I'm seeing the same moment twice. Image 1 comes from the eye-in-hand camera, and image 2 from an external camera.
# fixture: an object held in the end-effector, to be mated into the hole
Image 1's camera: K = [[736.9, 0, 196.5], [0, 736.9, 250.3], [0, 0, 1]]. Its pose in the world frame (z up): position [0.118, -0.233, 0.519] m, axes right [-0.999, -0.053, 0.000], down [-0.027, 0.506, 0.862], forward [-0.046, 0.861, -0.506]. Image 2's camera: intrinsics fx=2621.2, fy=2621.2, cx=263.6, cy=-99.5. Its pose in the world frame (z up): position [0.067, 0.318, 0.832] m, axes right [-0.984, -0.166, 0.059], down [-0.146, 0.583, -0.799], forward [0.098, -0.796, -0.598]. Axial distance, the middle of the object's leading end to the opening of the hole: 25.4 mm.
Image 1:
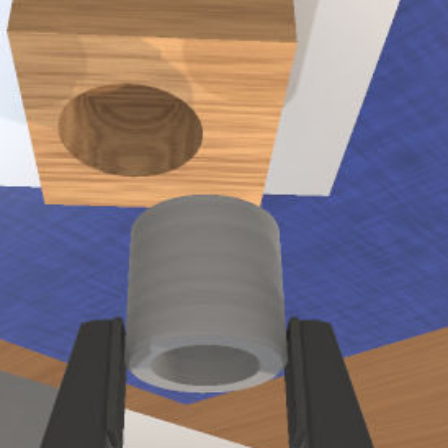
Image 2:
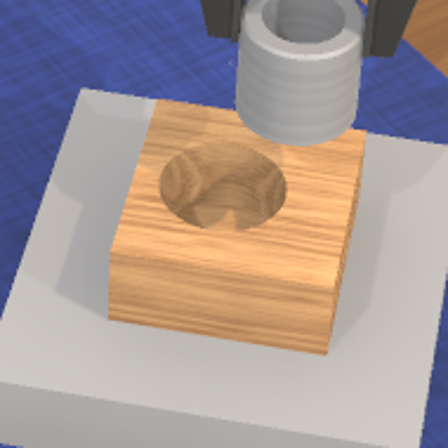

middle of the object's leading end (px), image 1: (204, 236)
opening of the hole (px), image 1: (130, 134)
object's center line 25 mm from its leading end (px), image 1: (205, 365)
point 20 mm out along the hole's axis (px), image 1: (126, 217)
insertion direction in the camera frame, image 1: [0.00, -0.86, 0.51]
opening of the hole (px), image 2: (222, 186)
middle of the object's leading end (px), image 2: (295, 104)
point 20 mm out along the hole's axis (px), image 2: (227, 120)
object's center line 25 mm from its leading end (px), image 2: (303, 17)
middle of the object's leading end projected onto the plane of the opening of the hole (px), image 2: (288, 188)
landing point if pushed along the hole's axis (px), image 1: (204, 128)
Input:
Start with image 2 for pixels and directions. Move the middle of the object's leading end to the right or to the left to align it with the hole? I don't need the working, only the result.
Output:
left
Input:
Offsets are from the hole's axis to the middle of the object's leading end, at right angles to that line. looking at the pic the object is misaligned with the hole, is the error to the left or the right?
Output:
to the right
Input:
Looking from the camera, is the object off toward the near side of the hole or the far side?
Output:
Far side
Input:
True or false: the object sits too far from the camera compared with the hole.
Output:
True
